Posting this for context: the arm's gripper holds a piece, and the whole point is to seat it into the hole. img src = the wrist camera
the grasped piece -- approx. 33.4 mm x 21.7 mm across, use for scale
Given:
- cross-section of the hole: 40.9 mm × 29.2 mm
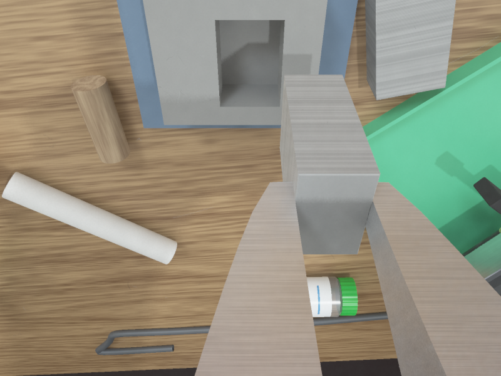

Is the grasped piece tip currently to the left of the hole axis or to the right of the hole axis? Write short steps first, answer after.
Tip at (308,113), hole at (249,66)
Gap along the axis ≈ 31.2 mm
Pushed straight in, it lands at (301,77)
Its miss has a component of 49.9 px right
Scale that way ≈ 2.2 px/mm
Offset = 49.9 / 2.2 = 22.7 mm
=> right
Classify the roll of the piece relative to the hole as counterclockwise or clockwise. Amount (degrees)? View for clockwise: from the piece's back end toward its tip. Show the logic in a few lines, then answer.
Across its tip, its midline runs from (281,113) to (335,113)
Matched to the hole, that would run from (281,113) to (335,113)
So it's rolled about 0°
=> 0 deg
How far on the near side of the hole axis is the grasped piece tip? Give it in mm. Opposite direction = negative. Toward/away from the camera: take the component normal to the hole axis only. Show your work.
Tip at (308,113), hole at (249,66)
Gap along the axis ≈ 31.2 mm
Pushed straight in, it lands at (301,77)
Its miss has a component of 17.8 px to the far side
Scale that way ≈ 2.06 px/mm
Offset = 17.8 / 2.06 = 8.6 mm
=> -8.6
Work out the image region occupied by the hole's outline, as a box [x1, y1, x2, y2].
[214, 20, 284, 106]
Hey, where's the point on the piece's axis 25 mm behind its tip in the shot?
(316,150)
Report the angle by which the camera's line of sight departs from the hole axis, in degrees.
25
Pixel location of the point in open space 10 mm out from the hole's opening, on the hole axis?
(249,76)
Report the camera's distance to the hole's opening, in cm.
18.7 cm
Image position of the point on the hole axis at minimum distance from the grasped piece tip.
(249,101)
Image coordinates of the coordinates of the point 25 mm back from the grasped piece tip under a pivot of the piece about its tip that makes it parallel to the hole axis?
(316,150)
